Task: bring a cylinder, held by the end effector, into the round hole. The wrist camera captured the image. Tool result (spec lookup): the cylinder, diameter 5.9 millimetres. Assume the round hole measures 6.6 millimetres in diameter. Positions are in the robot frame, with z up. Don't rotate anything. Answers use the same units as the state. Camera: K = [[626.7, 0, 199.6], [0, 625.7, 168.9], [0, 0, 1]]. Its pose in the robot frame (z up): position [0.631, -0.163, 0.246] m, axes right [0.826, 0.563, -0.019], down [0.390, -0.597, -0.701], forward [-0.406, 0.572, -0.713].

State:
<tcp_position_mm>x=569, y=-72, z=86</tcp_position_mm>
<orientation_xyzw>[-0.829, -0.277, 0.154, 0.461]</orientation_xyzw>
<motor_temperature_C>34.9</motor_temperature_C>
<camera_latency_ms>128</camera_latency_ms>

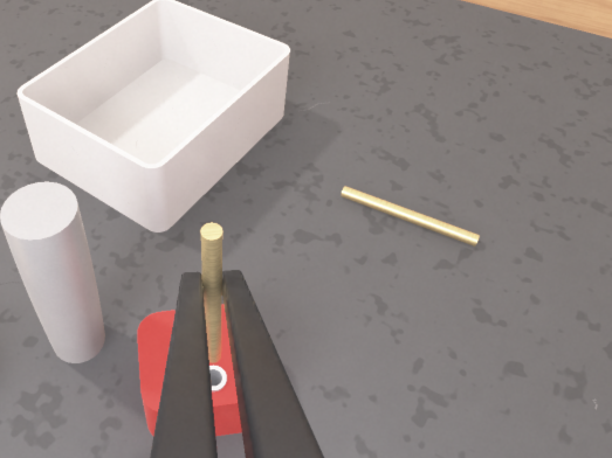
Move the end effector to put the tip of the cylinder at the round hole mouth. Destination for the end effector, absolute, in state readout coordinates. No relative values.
x=569, y=-72, z=69

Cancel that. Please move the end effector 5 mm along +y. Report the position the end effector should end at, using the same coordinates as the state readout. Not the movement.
x=569, y=-67, z=86
